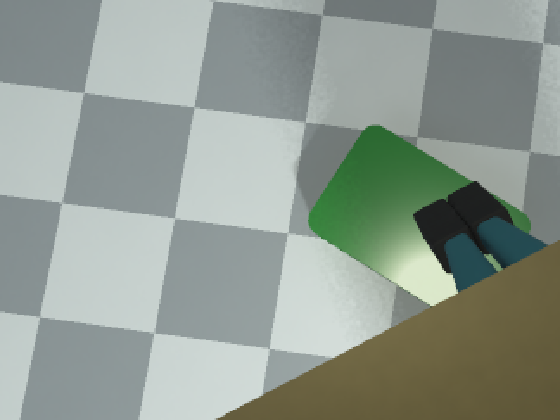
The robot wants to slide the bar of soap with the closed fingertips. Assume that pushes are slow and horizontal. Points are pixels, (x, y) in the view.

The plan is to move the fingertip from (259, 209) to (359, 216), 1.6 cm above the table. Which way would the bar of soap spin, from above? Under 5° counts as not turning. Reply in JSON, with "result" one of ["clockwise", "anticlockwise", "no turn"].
{"result": "no turn"}
